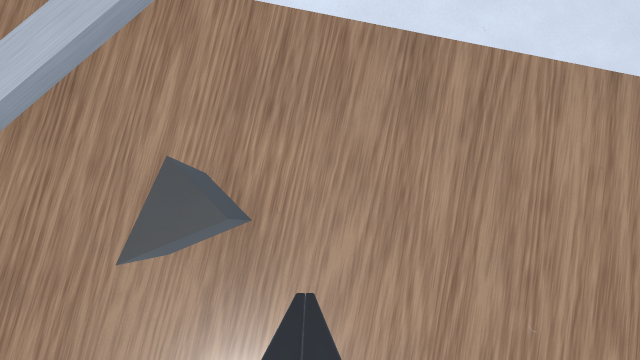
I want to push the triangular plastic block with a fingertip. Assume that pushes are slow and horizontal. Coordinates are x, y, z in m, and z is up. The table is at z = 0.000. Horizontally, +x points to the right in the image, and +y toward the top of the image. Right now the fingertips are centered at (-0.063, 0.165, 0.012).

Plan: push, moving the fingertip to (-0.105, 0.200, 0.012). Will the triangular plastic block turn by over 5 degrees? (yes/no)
yes
